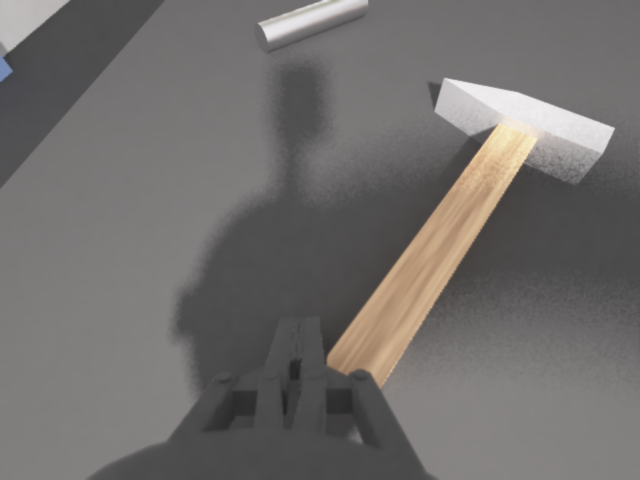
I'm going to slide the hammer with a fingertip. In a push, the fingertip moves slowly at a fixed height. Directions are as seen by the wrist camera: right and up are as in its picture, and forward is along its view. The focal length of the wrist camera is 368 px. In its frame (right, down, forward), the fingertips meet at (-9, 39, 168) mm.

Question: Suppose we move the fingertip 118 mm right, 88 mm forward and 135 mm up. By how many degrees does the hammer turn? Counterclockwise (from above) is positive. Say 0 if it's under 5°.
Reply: -27
